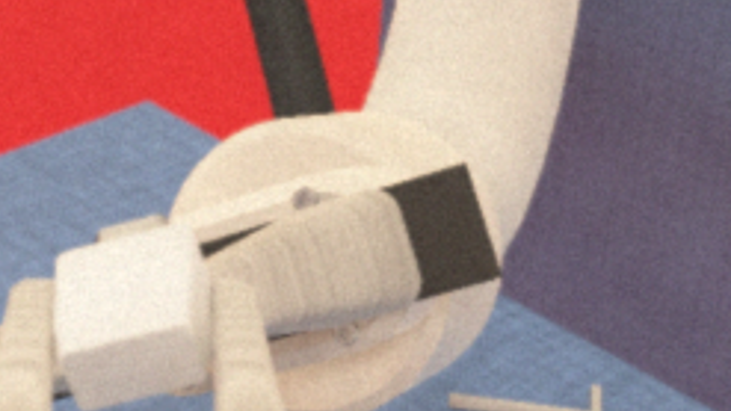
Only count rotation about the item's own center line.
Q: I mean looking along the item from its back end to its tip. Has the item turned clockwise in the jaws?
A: No

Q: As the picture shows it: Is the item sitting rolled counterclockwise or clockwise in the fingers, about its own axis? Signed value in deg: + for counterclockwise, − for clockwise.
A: 17.6

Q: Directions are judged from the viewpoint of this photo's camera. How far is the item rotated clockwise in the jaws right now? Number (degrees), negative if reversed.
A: -17.6
